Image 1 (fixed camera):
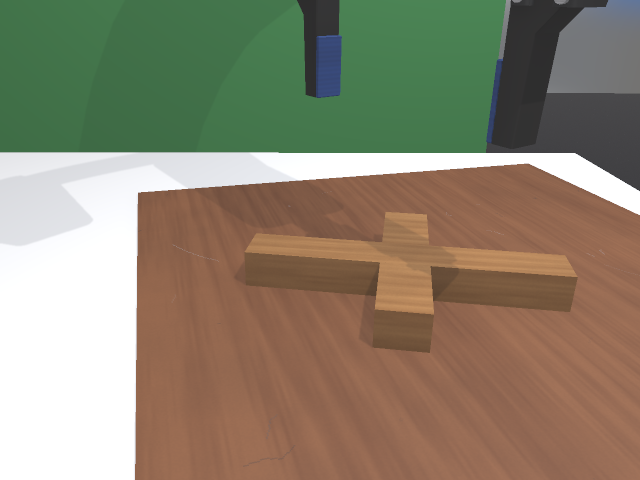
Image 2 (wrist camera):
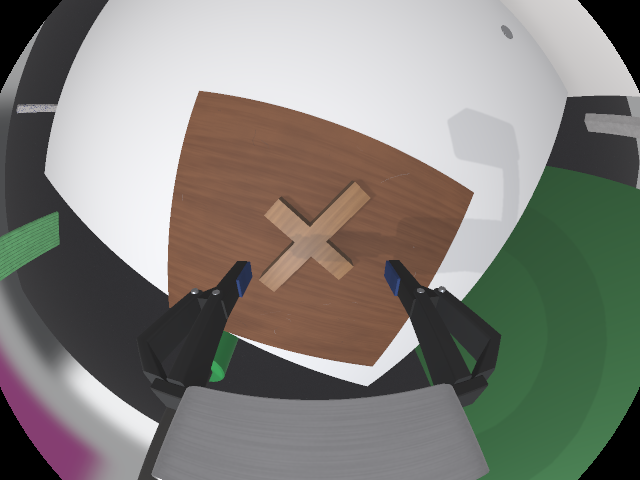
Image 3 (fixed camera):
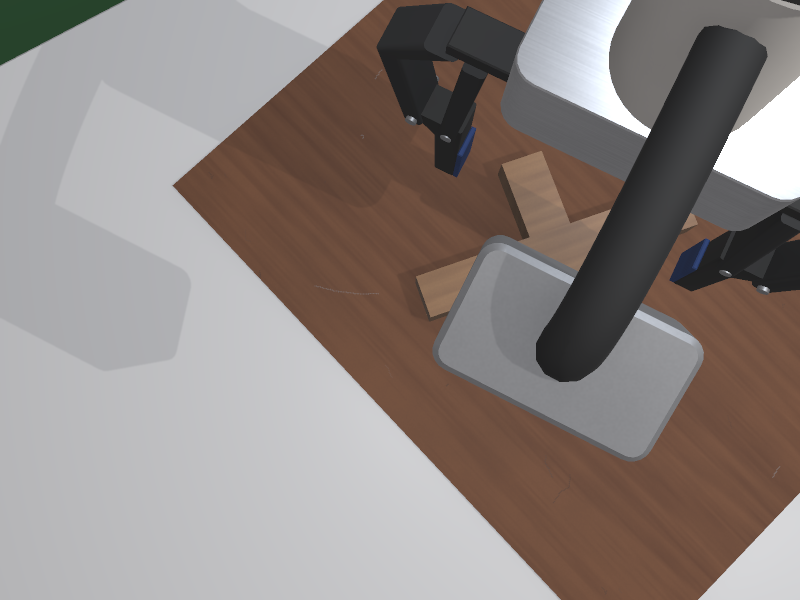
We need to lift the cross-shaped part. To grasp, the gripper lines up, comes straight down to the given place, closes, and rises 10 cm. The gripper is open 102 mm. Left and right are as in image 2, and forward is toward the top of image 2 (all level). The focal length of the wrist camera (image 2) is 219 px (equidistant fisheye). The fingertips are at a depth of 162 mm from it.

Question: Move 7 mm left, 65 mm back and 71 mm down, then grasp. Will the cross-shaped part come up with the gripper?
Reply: No

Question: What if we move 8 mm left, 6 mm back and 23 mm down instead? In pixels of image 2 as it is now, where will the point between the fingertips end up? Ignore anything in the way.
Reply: (309, 263)

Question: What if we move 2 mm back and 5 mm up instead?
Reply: (318, 275)

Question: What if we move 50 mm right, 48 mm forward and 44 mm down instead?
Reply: (374, 196)

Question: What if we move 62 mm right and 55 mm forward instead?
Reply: (407, 197)
